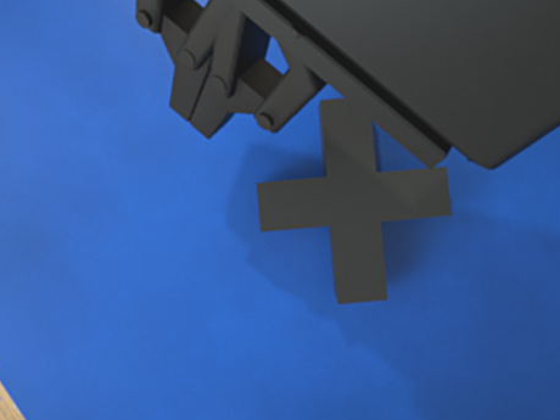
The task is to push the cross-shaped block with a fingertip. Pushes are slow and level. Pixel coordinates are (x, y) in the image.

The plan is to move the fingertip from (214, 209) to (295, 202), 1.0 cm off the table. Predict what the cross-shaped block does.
It slides along with almost no turn.
